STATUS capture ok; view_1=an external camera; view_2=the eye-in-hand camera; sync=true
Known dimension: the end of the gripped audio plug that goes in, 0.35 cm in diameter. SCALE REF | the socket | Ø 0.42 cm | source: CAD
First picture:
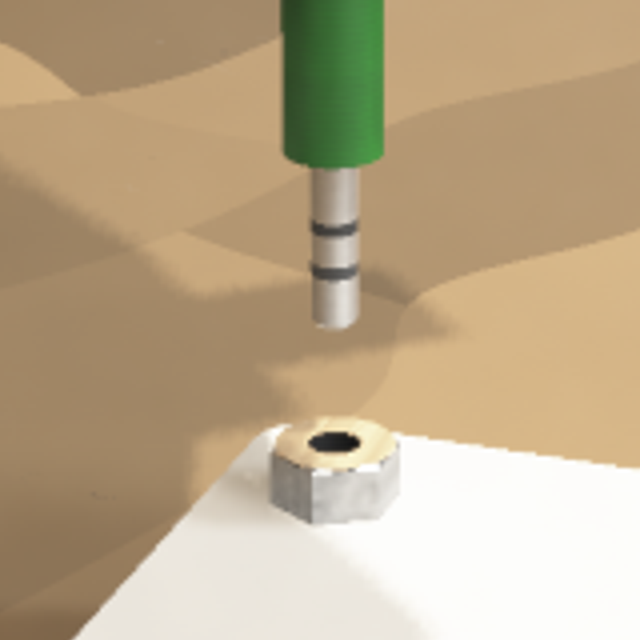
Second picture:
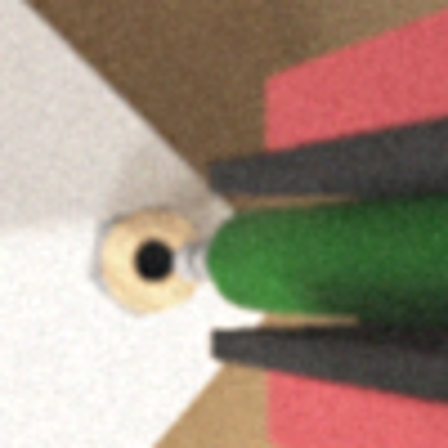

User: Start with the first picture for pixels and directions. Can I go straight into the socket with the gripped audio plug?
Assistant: Yes. It's lined up and straight, so slide it straight in.
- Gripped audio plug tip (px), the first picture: [334, 323]
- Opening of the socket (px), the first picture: [335, 443]
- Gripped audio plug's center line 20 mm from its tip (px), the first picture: [333, 75]
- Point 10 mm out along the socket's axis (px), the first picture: [334, 324]
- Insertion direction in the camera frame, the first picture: [0.01, 0.94, 0.34]
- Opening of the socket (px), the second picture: [154, 261]
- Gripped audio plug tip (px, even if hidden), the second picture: [192, 261]
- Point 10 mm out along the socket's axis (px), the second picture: [191, 261]
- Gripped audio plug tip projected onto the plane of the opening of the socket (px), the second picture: [154, 261]
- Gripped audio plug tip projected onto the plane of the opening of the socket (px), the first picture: [335, 443]
